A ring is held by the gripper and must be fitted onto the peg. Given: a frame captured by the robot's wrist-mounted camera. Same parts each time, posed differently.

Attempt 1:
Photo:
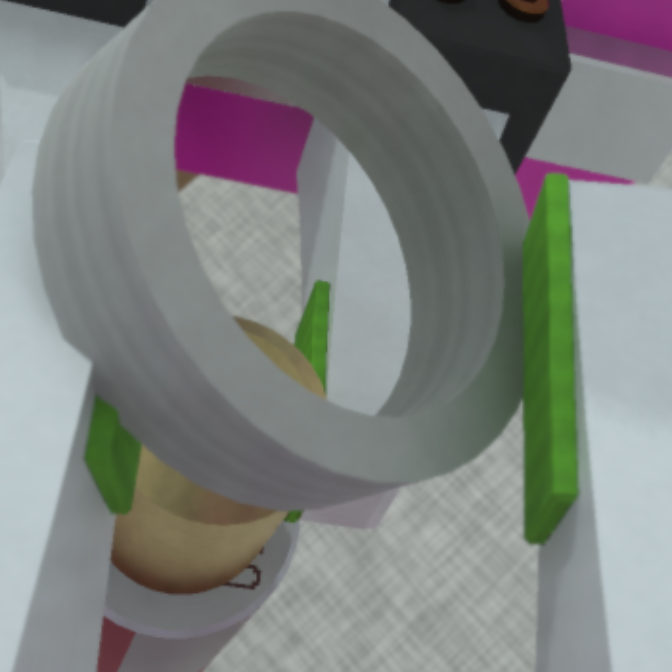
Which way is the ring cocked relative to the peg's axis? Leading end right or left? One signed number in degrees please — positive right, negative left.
-26
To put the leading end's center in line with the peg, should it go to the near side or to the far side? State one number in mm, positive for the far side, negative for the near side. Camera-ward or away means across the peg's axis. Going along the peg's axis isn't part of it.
-4.6
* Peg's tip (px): (226, 405)
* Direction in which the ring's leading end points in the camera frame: [-0.66, 0.32, 0.68]

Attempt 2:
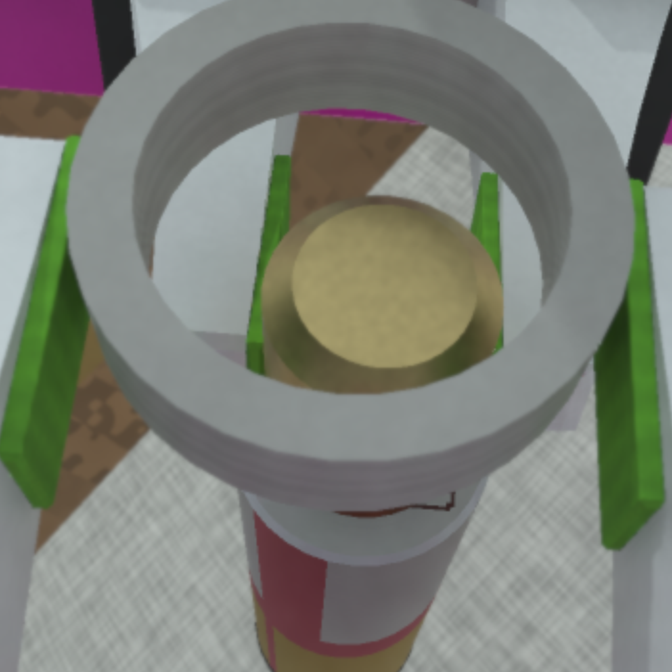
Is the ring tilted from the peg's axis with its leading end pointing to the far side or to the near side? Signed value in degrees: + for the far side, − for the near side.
0
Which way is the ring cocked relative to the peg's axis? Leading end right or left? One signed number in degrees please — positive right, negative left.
0
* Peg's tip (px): (385, 283)
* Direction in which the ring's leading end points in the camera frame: [-0.06, 0.48, 0.88]

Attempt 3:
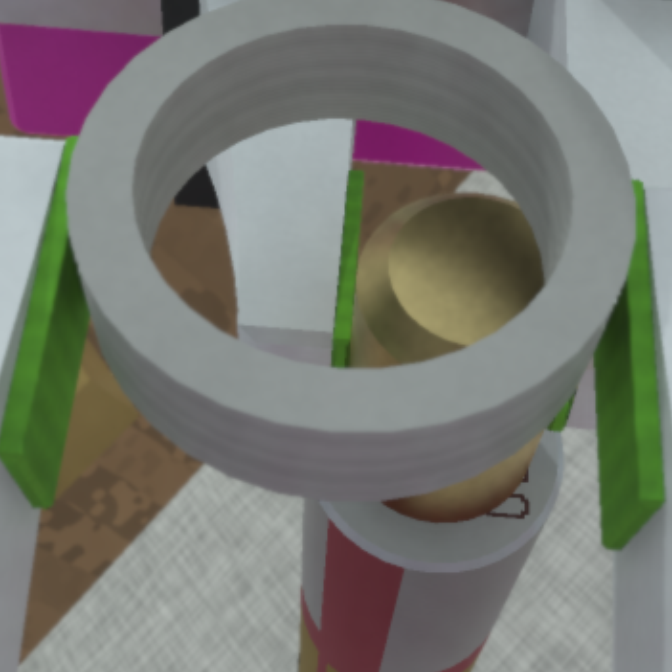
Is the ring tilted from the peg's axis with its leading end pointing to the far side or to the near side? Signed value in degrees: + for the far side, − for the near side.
-1
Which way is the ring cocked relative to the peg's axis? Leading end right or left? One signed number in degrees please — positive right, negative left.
0
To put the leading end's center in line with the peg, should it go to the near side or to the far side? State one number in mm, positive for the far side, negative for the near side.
3.6
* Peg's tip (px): (478, 269)
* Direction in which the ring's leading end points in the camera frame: [-0.05, 0.57, 0.82]

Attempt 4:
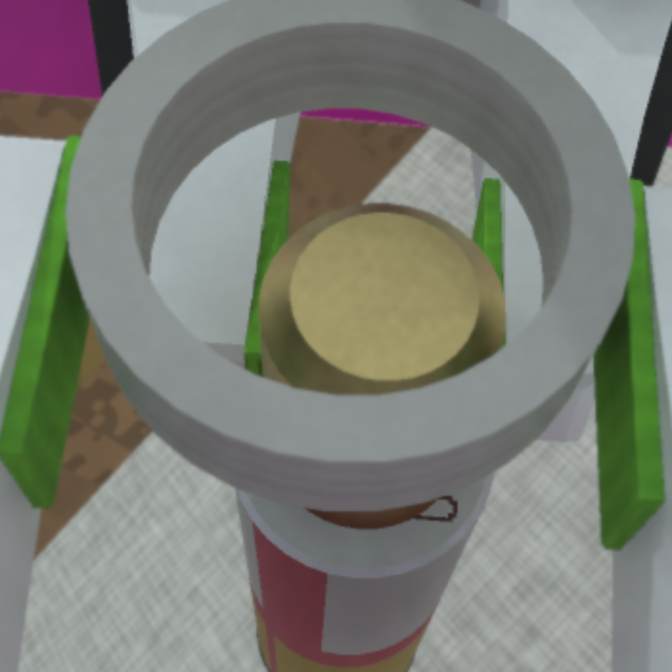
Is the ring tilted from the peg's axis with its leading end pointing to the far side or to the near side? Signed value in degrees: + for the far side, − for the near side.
0
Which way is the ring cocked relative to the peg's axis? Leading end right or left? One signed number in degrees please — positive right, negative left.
0
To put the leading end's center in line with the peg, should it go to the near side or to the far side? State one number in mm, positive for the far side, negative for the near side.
-1.1
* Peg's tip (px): (385, 293)
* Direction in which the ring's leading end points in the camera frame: [-0.05, 0.48, 0.88]

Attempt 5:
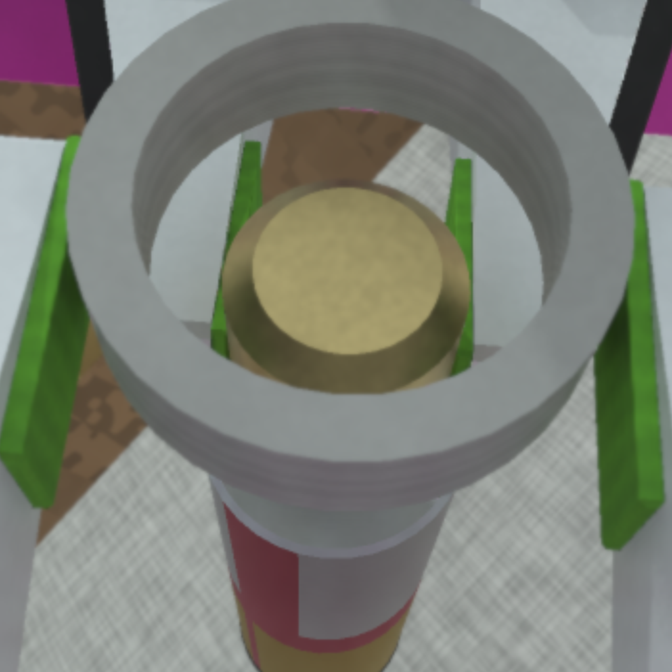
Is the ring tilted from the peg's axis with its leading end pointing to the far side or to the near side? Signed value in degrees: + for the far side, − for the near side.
0
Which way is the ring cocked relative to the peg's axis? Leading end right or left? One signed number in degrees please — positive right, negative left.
0
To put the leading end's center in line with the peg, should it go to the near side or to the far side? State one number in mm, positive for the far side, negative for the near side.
0.0
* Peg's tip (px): (347, 267)
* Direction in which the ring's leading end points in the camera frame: [-0.05, 0.48, 0.88]

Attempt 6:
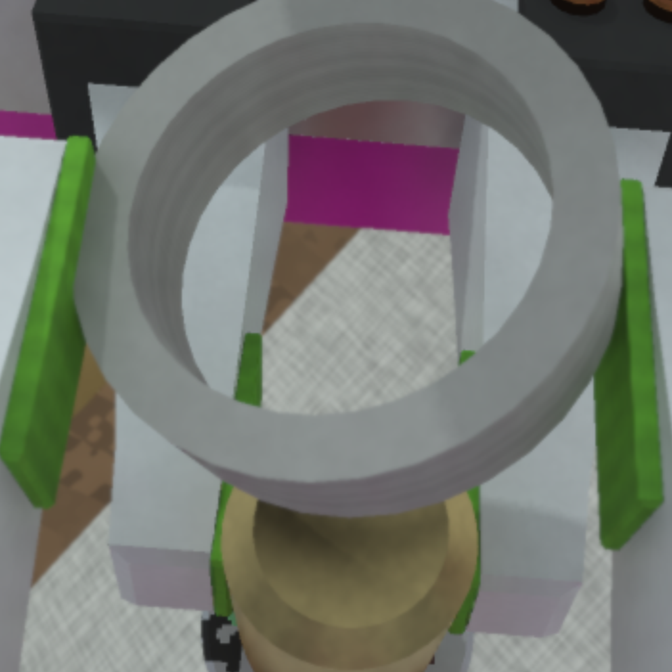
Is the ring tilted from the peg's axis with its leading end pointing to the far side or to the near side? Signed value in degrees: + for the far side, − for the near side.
6
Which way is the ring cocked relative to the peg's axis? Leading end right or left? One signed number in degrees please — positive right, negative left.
15
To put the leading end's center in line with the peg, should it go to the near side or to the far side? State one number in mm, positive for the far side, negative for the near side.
-14.9
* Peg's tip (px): (351, 526)
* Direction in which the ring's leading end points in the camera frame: [0.22, 0.40, 0.89]

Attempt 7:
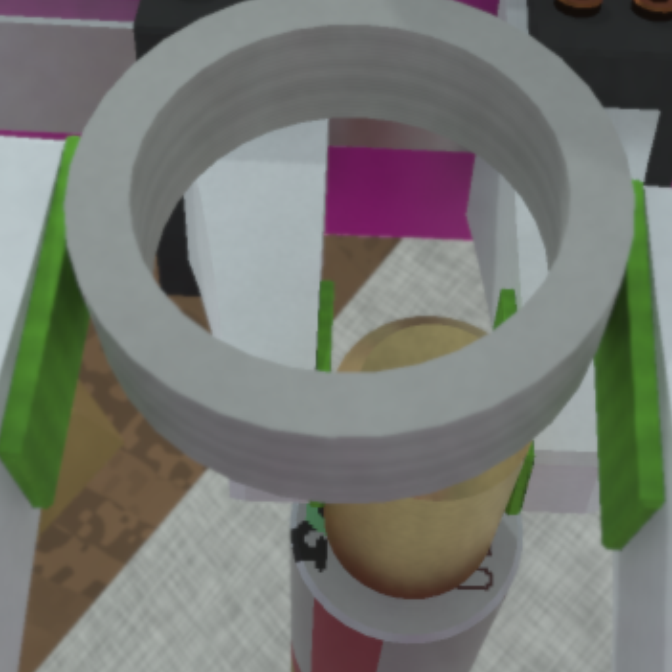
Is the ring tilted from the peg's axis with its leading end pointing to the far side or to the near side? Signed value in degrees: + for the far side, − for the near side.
0
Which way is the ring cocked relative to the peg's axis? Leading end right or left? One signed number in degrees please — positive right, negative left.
3
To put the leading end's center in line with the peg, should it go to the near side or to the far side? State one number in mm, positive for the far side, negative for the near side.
1.7
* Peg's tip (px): (436, 391)
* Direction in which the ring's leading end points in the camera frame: [0.00, 0.55, 0.83]

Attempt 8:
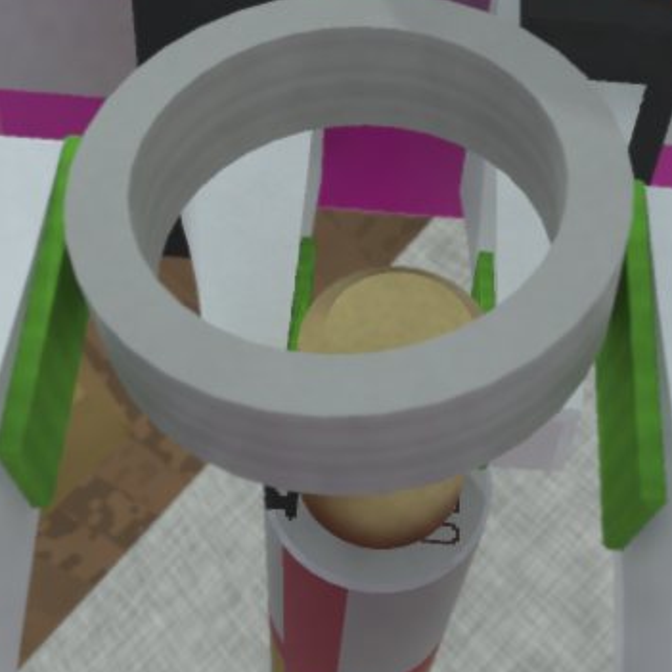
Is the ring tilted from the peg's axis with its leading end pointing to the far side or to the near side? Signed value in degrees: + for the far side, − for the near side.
-3
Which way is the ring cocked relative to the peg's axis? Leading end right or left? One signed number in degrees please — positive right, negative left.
6
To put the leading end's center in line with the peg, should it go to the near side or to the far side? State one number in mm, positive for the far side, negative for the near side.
5.8
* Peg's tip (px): (400, 336)
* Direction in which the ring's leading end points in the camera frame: [0.04, 0.61, 0.79]
